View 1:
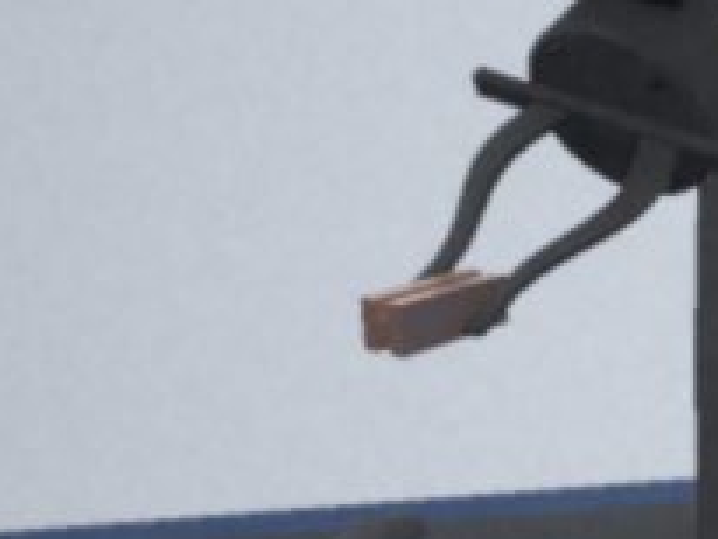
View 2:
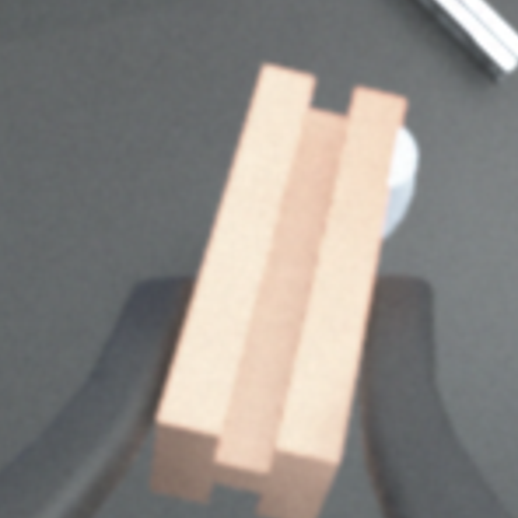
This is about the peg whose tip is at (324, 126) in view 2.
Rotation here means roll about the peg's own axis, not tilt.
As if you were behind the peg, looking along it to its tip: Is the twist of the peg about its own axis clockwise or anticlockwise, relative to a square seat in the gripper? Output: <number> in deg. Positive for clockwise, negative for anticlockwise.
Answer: 12.9
